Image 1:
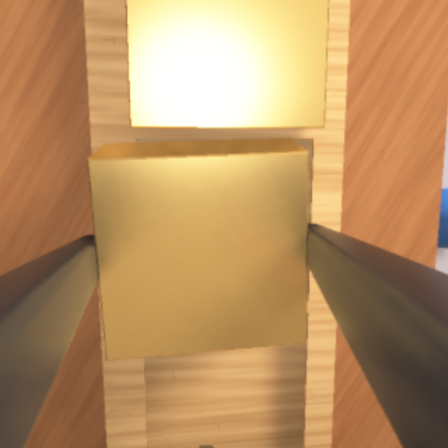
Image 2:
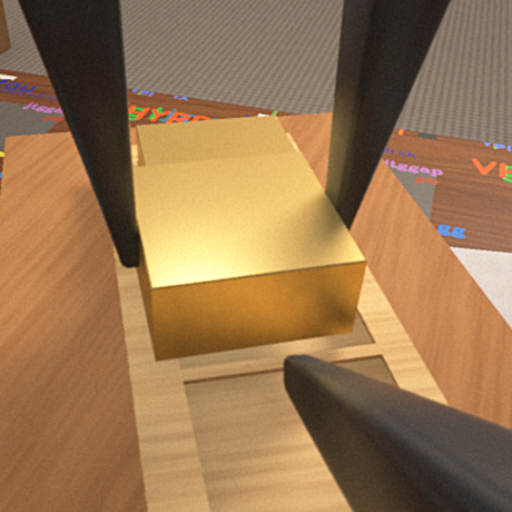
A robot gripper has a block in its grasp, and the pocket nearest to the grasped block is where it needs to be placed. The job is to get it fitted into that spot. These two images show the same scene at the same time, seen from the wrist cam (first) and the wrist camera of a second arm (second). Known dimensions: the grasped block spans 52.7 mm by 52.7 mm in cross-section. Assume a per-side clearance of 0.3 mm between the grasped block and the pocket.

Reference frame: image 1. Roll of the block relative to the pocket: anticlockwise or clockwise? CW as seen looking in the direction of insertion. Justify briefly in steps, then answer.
Across its leading end, its midline runs from (112, 232) to (290, 223)
Matched to the pocket, that would run from (112, 229) to (290, 225)
So it's rolled about 2° anticlockwise
=> Anticlockwise
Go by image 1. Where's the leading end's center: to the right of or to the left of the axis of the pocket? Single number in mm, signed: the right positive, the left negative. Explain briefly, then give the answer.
Leading end at (203, 227), pocket at (227, 224)
Gap along the axis ≈ 4.5 mm
Pushed straight in, it lands at (203, 223)
Its miss has a component of 23.6 px to the left
Scale that way ≈ 3.25 px/mm
Offset = 23.6 / 3.25 = 7.3 mm
=> -7.3
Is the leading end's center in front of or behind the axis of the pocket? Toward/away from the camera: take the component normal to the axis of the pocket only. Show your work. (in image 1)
Image 1: leading end at (203, 227), pocket at (227, 224)
Image 2: leading end at (232, 282), pocket at (257, 292)
Let g be the gap along the axis, d the offset away from image 1's camera, and s the offset to the right in image 1
s ≈ -7.2 mm
In image 1 it looks -0.6 mm out along the axis: 0.27 g + 0.96 d + 0.08 s = -0.6
In image 2 it looks 2.5 mm out along the axis: 0.77 g - 0.59 d + 0.24 s = 2.5
Solving: g = 4.5 mm, d = -1.3 mm
=> In front
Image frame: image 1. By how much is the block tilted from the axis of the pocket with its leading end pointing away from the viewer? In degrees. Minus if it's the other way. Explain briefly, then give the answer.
If it were straight, the block would be seen about 16° from end-on
It's seen about 18° from end-on
Its tail end leans 18 - 16 = 2° away from the viewer, so its leading end points toward the viewer
=> -2
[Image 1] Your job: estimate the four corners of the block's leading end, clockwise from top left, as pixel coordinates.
(105, 143), (290, 137), (289, 302), (119, 314)
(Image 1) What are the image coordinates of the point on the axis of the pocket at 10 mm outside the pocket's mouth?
(229, 233)
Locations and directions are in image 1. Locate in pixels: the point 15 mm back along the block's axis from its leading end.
(204, 245)
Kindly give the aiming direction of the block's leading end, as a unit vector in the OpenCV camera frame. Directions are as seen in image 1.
[-0.14, -0.23, 0.96]
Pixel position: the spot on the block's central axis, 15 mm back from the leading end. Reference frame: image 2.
(234, 240)
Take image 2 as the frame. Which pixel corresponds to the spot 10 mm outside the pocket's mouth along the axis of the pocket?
(258, 265)
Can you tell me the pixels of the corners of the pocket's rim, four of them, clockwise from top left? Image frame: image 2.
(155, 249), (317, 232), (376, 343), (180, 369)
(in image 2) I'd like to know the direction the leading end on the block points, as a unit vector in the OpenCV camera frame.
[-0.03, 0.74, 0.67]
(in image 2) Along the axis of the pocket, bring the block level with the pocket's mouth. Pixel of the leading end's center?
(232, 294)
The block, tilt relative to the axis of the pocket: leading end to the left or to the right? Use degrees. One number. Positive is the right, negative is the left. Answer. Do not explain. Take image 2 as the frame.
-1
